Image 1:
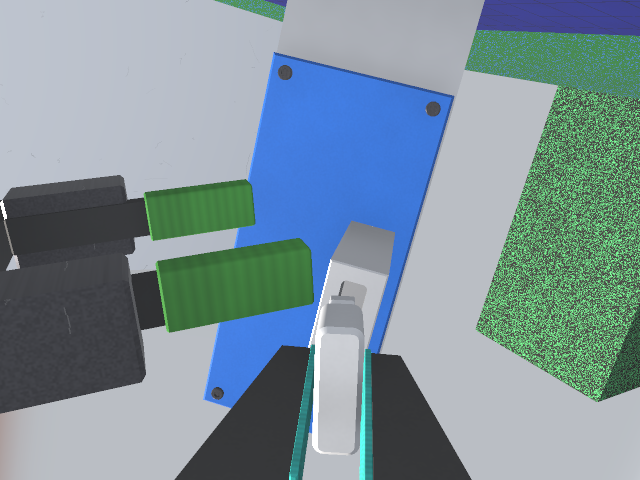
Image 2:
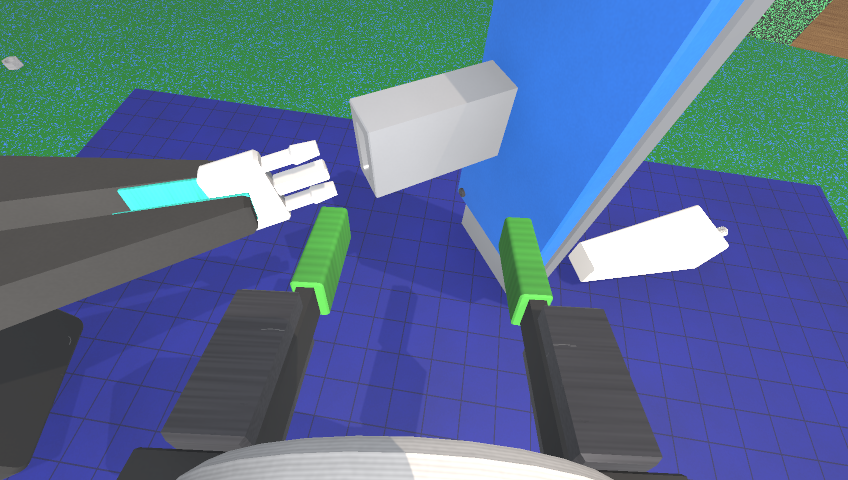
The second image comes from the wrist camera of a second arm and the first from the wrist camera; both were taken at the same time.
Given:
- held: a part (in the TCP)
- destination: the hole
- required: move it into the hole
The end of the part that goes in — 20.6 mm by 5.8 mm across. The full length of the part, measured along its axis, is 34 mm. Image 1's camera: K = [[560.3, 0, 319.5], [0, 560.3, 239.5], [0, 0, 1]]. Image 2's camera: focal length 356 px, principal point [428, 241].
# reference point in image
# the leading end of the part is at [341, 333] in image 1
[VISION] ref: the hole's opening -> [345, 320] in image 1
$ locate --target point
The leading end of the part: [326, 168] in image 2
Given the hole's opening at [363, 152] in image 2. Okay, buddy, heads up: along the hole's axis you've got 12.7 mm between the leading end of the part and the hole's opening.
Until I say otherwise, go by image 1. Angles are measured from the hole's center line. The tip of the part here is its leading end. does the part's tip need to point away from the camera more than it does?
no
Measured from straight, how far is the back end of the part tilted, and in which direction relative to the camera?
6.0°, toward the camera
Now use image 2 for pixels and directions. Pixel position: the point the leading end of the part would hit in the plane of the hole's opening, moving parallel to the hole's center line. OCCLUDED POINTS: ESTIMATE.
[364, 156]
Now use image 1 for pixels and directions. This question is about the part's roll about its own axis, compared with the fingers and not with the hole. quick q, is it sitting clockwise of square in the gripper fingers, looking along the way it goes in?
no
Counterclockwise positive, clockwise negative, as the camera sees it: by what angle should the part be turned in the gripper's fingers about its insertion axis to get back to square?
-2.2°
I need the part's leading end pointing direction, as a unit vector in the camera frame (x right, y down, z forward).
[0.06, -0.16, 0.99]
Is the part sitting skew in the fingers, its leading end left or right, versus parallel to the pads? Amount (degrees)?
0.5° left
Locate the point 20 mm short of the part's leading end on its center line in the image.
[339, 364]
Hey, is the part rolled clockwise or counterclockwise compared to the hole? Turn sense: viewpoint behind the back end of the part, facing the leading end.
Counterclockwise
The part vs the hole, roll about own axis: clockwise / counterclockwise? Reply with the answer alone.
Counterclockwise
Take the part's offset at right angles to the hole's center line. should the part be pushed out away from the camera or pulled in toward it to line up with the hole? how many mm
pushed out away from the camera, 2 mm
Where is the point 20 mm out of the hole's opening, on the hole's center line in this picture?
[334, 352]
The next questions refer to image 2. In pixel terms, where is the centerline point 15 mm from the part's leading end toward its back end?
[280, 183]
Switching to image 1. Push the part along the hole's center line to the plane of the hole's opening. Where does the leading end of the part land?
[347, 314]
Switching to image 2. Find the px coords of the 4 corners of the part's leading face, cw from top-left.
[315, 139], [334, 184], [337, 195], [317, 149]
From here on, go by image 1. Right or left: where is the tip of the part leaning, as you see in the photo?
left
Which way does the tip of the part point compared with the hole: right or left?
Left
